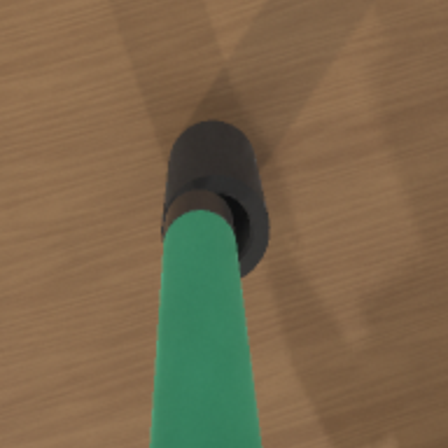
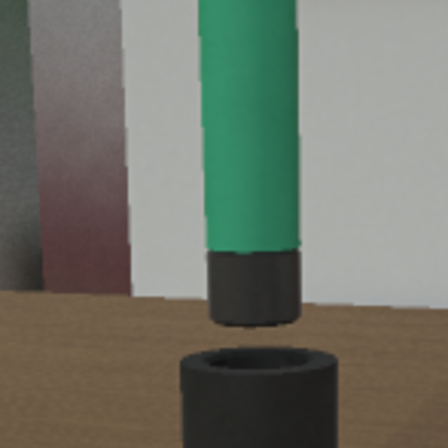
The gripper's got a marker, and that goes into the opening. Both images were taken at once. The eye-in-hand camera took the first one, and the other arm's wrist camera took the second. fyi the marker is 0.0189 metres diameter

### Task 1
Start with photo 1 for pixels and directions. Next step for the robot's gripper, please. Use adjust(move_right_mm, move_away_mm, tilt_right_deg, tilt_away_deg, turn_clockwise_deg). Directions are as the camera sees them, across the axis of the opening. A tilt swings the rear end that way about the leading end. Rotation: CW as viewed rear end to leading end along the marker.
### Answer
adjust(4.6, 4.9, -1, -1, 0)
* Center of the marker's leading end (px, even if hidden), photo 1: (199, 222)
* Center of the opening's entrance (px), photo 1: (215, 229)
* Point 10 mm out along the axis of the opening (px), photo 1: (216, 244)
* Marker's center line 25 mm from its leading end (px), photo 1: (200, 265)
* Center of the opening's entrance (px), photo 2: (258, 359)
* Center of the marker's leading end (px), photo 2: (255, 320)
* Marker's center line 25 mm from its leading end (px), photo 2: (252, 195)
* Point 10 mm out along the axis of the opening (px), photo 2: (257, 309)
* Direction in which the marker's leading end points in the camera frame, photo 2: [0.02, 0.97, 0.22]
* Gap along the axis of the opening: 6.8 mm
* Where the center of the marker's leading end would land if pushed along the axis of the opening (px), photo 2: (255, 353)
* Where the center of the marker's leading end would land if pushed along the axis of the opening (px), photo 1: (199, 212)
